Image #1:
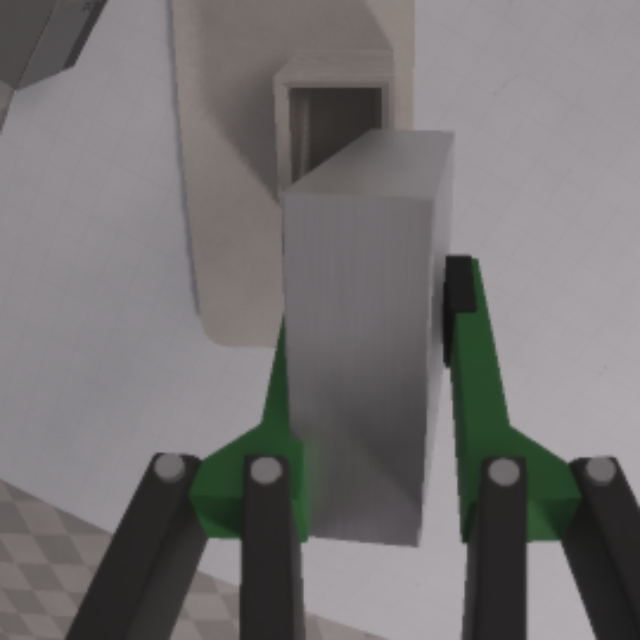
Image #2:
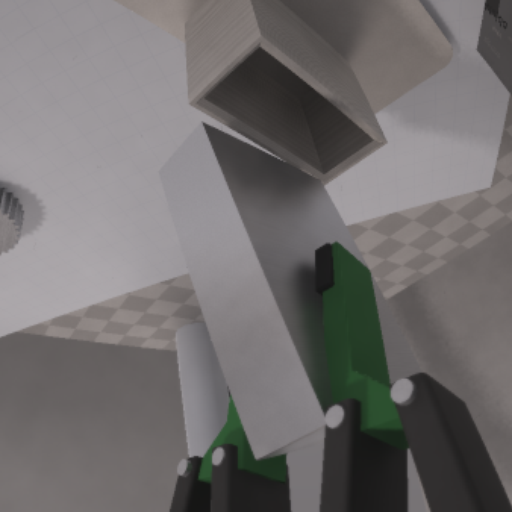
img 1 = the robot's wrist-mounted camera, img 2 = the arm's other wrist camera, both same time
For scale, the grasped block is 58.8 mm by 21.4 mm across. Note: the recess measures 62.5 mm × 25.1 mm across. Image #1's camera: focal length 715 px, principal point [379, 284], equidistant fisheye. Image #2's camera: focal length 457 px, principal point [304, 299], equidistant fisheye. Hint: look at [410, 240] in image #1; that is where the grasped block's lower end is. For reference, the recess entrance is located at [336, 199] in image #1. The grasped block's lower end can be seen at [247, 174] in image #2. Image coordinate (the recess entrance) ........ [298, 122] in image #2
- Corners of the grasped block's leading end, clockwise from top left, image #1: [371, 128], [454, 131], [446, 345], [369, 340]
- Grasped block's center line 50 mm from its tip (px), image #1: [387, 303]
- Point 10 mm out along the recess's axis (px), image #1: [333, 211]
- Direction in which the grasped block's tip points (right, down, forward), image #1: [0.13, -0.31, 0.94]
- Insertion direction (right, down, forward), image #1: [0.01, -0.44, 0.90]
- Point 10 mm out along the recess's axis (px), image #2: [304, 142]
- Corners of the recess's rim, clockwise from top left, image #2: [204, 102], [260, 49], [375, 143], [325, 178]
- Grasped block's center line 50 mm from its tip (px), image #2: [304, 300]
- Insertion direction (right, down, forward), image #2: [-0.21, -0.88, 0.43]
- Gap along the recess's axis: 12.8 mm
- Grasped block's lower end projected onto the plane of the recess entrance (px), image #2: [242, 148]
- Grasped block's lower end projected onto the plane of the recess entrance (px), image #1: [409, 222]
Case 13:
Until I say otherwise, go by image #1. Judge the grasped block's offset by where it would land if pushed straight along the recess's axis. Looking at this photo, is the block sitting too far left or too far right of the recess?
It's sitting too far right.
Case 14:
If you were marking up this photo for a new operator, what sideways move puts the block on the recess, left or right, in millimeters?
Left, 20.9 mm
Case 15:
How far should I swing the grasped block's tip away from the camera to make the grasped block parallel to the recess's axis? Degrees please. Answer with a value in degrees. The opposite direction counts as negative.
-7.5
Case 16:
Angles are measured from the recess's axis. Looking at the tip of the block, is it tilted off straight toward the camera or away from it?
Away
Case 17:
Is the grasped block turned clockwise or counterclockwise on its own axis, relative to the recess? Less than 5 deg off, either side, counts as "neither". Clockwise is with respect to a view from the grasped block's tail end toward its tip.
neither
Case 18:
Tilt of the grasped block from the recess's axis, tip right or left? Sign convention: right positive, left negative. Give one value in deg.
7.4
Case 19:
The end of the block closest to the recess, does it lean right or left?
It leans right.
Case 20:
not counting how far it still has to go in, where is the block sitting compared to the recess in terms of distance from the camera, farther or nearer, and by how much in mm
farther, 5.7 mm
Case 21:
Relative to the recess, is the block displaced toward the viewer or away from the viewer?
Away from the viewer
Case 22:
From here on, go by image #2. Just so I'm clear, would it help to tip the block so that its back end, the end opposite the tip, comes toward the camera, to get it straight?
Yes
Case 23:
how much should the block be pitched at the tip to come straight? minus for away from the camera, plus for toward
-2.7°
